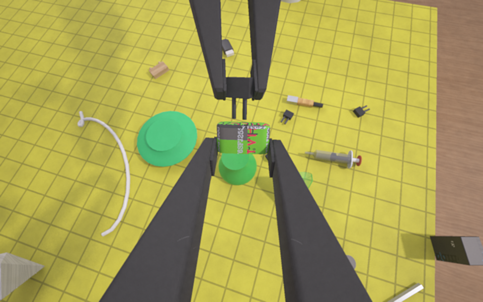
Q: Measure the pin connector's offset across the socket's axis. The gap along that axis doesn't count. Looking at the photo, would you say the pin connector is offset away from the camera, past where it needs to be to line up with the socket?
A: Yes

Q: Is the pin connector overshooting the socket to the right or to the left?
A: left

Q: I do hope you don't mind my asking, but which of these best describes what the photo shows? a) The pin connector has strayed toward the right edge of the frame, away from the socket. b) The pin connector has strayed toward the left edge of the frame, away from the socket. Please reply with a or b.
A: b
